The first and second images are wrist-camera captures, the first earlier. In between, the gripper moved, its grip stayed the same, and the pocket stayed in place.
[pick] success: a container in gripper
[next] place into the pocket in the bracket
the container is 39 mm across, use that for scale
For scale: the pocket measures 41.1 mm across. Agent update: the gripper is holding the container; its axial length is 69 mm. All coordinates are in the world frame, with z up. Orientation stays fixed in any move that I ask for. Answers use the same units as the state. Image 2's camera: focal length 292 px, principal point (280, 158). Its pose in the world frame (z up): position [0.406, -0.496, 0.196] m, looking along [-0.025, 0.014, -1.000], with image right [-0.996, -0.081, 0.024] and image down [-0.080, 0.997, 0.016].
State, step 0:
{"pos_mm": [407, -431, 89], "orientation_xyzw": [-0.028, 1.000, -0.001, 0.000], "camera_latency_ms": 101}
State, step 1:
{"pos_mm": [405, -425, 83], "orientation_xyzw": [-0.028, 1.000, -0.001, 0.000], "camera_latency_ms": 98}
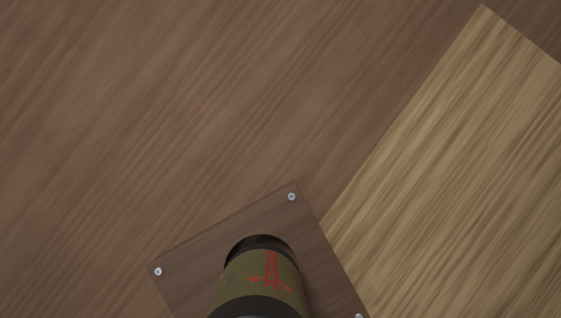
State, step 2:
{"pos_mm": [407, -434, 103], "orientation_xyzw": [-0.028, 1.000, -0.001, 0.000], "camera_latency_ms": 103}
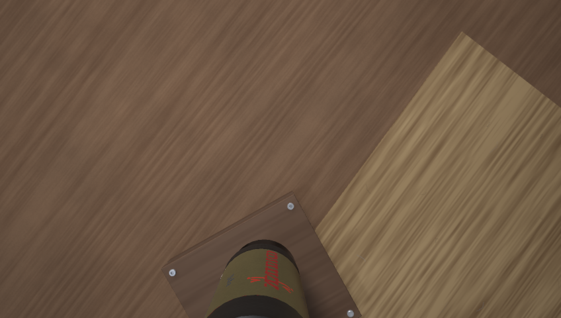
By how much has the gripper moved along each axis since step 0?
[0, -3, 14]

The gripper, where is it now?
[407, -434, 103]
